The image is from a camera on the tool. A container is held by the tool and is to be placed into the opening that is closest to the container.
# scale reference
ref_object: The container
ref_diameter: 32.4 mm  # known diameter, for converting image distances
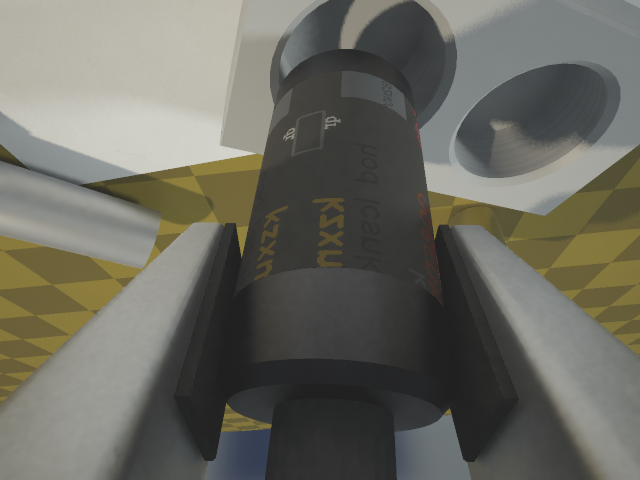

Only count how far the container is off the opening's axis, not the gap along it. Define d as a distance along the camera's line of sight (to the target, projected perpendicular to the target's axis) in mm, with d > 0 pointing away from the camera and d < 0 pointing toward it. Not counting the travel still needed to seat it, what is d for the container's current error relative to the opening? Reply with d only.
3.7
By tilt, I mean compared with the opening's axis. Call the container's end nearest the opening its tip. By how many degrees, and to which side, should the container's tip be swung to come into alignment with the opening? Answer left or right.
6 degrees, left
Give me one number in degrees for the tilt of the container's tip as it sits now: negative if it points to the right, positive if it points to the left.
-6°
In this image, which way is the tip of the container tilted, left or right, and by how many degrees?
Right, 6 degrees
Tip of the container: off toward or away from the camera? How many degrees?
Away, 3°
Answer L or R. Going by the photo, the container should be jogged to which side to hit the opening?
R
